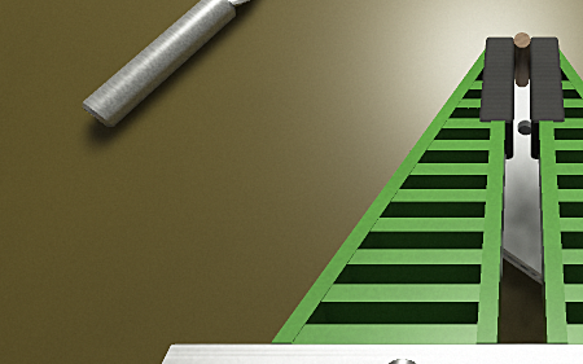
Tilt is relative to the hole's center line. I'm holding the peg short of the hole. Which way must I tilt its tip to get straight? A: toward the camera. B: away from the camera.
A
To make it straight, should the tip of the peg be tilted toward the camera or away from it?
The tip should be tilted 10° toward the camera.
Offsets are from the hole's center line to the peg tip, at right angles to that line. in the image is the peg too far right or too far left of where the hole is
too far left
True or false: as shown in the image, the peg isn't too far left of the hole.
False
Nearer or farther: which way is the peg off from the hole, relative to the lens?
Farther
